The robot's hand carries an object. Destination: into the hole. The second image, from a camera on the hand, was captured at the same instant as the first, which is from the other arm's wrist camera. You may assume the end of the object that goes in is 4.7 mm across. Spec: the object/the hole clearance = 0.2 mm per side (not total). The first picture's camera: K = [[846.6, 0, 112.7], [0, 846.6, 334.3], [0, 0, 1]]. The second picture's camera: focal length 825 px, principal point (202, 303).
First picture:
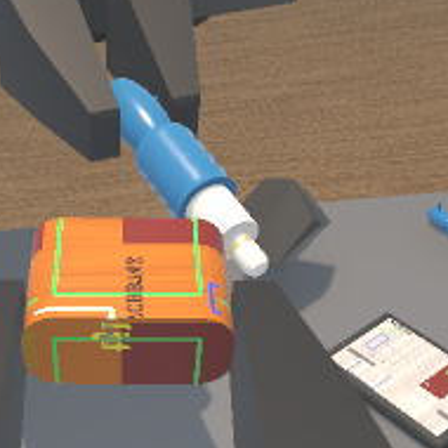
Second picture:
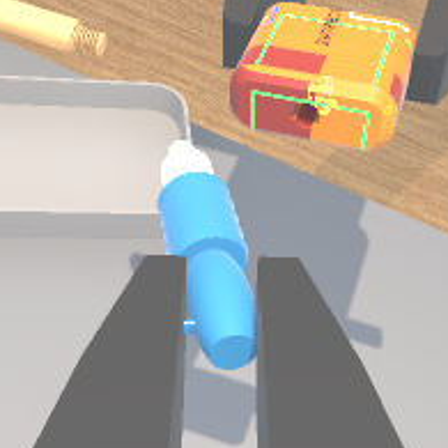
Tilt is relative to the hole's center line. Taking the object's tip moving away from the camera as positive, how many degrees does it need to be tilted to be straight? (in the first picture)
-11°
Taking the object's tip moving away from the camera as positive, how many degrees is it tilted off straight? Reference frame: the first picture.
11°
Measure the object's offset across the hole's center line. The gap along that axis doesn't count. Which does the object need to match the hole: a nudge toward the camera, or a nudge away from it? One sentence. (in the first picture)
It needs a nudge toward the camera.
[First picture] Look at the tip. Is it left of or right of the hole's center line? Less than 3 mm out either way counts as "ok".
Right
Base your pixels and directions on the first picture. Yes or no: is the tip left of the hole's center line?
No
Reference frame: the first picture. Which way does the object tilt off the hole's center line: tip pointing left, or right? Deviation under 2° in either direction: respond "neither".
Right
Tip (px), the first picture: (259, 269)
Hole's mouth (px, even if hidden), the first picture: (130, 244)
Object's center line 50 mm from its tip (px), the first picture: (127, 105)
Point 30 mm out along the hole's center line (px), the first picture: (130, 139)
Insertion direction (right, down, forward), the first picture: [-0.02, 0.73, -0.68]
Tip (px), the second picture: (180, 147)
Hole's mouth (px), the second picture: (305, 115)
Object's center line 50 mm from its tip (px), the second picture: (227, 330)
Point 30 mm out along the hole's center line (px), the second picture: (258, 227)
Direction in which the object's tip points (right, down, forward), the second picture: [-0.16, -0.67, 0.73]
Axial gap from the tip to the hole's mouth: 4 mm
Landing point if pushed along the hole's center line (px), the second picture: (187, 134)
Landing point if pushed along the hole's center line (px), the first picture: (262, 286)
